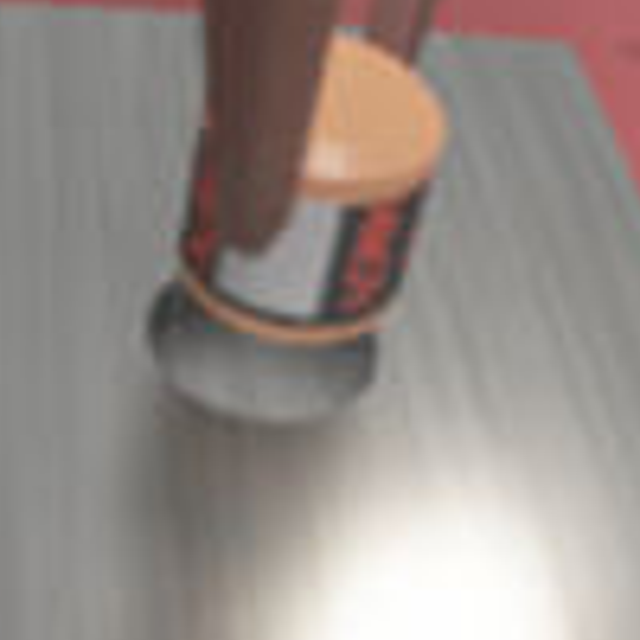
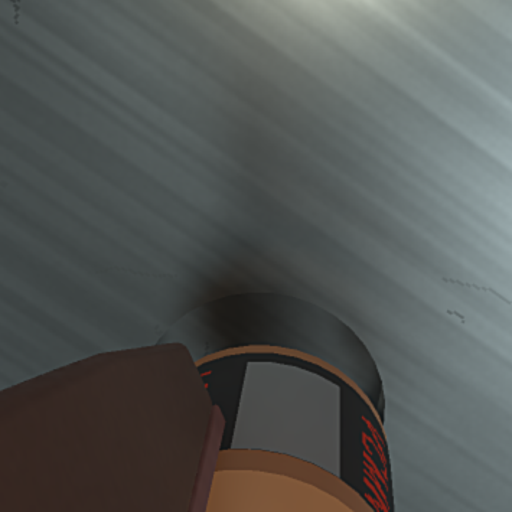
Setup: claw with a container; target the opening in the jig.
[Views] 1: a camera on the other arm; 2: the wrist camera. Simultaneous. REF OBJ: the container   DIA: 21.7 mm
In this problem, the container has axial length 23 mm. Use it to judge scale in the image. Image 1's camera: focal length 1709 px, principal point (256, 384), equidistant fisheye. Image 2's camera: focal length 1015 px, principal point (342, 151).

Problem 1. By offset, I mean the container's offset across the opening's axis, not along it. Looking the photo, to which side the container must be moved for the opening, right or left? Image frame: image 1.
Left

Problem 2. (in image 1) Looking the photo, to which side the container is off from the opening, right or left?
Right

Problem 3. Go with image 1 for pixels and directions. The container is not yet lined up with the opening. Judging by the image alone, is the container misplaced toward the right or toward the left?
Toward the right
